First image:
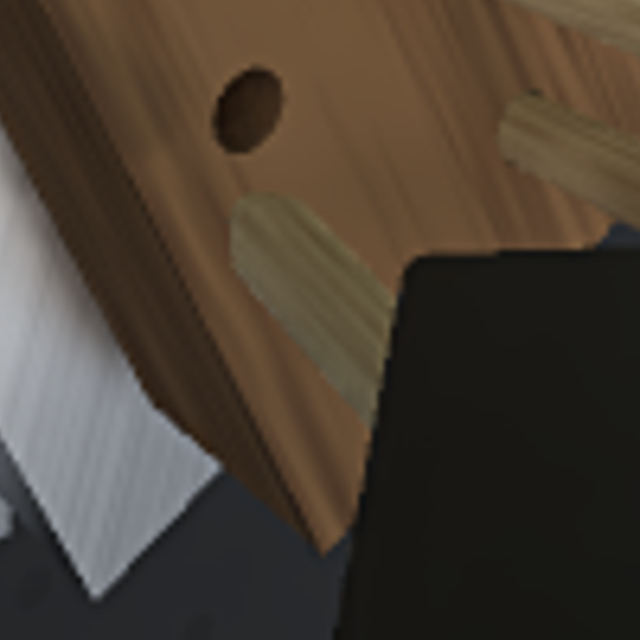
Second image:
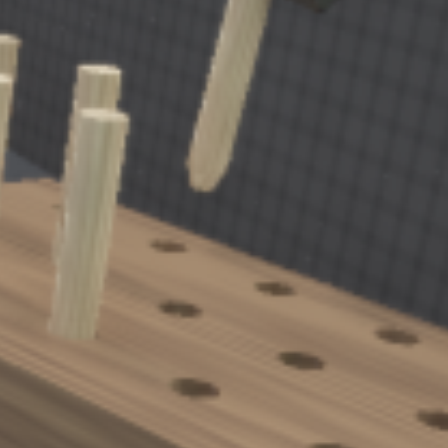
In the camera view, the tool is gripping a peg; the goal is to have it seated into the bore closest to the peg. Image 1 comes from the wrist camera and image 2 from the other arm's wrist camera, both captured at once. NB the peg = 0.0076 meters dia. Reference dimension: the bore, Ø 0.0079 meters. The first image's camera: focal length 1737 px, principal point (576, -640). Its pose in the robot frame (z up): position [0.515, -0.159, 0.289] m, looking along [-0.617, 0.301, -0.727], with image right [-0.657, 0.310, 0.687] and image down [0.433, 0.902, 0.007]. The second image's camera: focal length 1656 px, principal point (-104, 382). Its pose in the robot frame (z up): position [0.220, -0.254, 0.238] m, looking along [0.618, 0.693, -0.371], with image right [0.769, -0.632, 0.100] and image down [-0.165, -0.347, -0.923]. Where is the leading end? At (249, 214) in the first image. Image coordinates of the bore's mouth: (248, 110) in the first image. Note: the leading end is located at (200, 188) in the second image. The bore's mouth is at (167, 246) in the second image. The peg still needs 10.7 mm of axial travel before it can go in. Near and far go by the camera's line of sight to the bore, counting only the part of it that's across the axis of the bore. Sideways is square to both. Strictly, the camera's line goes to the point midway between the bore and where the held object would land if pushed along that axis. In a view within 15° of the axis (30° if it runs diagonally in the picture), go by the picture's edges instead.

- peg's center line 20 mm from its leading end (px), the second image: (227, 86)

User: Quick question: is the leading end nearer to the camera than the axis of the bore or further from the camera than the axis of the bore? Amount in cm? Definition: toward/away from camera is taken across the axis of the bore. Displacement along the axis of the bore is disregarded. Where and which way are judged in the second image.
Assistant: 0.63 cm further

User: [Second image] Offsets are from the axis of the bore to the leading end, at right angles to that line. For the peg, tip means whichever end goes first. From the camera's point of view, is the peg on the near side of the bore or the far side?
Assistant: The far side.
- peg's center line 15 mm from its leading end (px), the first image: (329, 302)

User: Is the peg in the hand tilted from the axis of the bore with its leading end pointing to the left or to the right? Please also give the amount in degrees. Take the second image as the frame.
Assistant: 5° left

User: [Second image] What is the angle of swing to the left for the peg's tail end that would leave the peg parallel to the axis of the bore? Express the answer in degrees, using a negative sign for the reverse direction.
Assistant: 5
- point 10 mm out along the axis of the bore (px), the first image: (308, 145)

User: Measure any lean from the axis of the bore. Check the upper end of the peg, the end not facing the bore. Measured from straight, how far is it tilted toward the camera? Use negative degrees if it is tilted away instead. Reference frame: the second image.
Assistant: -7°

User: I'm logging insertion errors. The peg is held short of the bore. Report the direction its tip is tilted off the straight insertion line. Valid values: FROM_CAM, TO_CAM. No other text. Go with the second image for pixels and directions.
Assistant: TO_CAM
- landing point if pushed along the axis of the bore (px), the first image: (186, 172)
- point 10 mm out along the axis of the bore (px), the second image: (176, 196)
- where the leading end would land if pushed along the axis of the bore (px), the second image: (191, 241)

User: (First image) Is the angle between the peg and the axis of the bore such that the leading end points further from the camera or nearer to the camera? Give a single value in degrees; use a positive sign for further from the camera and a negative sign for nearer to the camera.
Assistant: 3

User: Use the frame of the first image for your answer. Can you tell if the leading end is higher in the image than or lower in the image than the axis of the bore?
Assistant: lower

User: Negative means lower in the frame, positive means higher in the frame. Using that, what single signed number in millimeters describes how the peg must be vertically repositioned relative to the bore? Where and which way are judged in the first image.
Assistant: +7.2 mm
